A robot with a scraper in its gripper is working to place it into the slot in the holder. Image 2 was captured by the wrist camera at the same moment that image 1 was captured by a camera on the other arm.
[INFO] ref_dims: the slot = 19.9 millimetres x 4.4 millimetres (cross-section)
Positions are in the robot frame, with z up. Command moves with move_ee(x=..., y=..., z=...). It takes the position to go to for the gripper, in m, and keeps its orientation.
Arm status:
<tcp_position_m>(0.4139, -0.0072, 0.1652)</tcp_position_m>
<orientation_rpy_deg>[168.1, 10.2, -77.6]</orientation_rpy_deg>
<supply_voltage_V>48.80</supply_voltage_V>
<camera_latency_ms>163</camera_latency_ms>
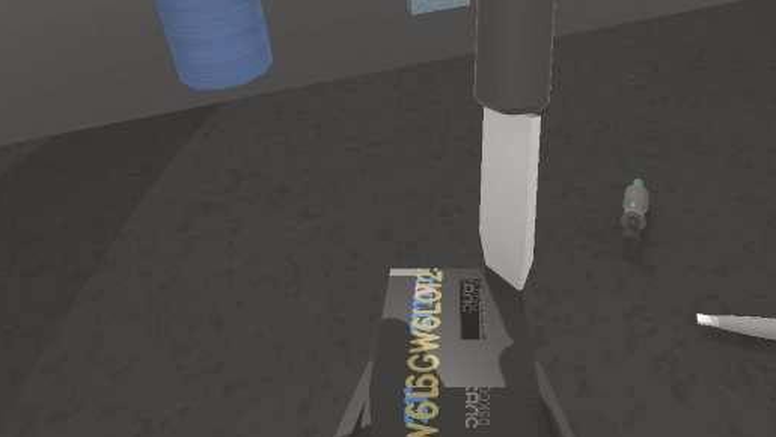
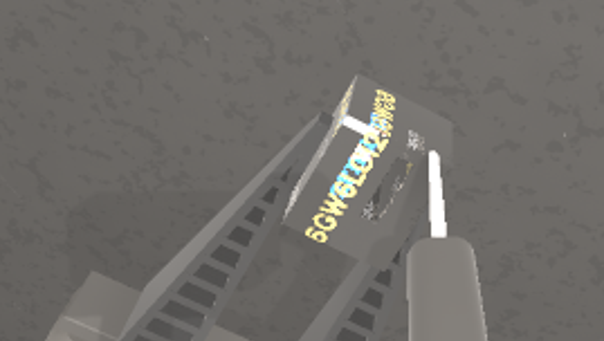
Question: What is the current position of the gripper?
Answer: (0.4139, -0.0072, 0.1652)
